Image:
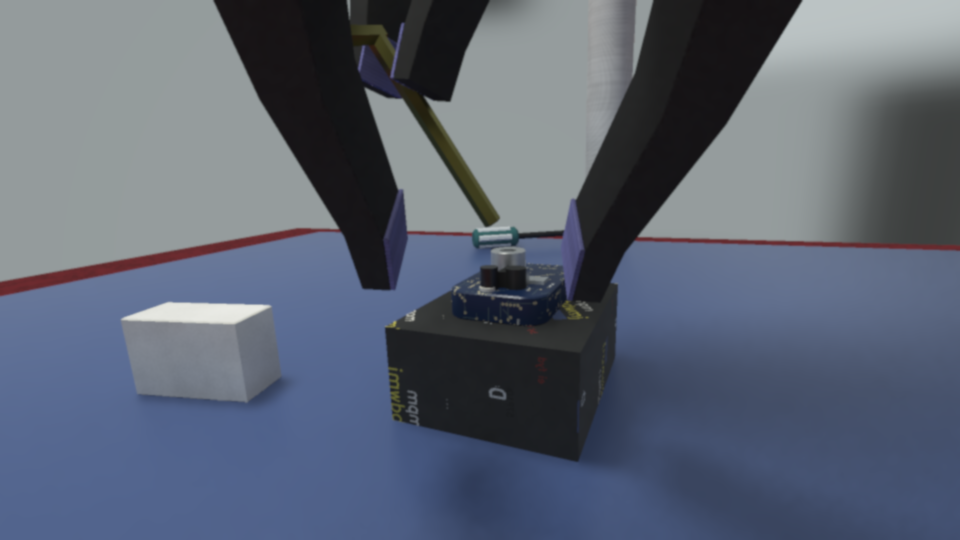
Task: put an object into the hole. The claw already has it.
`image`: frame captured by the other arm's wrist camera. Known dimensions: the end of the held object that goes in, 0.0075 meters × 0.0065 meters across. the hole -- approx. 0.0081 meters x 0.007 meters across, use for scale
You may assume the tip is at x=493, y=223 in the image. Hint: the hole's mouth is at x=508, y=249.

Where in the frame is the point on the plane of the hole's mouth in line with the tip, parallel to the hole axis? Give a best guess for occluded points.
x=493, y=251
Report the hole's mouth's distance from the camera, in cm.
19.4 cm
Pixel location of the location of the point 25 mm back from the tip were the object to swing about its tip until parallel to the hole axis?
x=491, y=161
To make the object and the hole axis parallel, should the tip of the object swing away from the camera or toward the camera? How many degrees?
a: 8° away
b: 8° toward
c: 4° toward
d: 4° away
c
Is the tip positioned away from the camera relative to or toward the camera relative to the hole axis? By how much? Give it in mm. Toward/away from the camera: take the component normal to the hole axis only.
Can't tell exactly from this view: somewhere between 5.0 mm toward and 5.0 mm away. I'd look again from closer, or from another side.
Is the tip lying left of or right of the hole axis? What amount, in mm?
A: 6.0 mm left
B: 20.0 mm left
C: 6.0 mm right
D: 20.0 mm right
A
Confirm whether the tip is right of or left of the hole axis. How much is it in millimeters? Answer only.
6.0 mm left
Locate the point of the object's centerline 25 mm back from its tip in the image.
x=460, y=171
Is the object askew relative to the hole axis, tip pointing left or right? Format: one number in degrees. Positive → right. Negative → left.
31
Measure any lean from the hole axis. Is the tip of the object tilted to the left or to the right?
The tip is tilted to the right.
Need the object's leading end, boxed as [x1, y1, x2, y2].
[487, 219, 499, 227]
